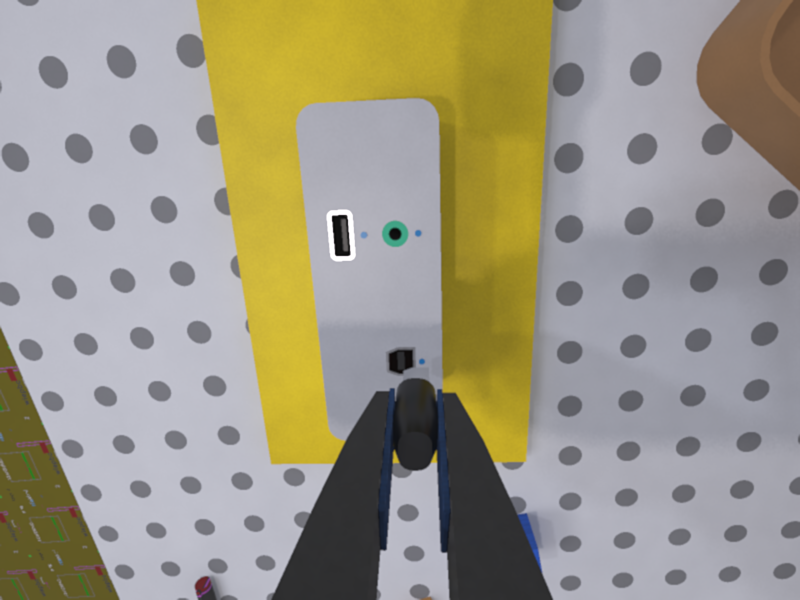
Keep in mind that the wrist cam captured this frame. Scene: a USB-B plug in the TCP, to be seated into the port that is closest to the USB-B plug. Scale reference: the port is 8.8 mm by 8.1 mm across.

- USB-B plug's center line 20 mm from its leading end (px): (415, 417)
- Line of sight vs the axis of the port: 25.9 degrees
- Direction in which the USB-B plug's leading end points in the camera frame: [0.04, -0.30, 0.95]

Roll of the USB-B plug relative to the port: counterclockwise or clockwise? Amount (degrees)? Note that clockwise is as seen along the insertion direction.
2.5 degrees clockwise
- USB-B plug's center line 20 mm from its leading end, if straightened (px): (415, 417)

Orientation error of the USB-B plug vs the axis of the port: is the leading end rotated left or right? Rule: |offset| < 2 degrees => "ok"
ok

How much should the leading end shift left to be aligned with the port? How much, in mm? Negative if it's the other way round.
5.0
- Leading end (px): (416, 379)
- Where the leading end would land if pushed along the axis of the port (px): (416, 359)
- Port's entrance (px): (401, 361)

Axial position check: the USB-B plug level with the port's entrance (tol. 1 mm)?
No

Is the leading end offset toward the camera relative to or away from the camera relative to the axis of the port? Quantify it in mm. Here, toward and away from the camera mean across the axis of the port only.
1.3 mm toward

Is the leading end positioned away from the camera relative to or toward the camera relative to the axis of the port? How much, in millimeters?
1.3 mm toward
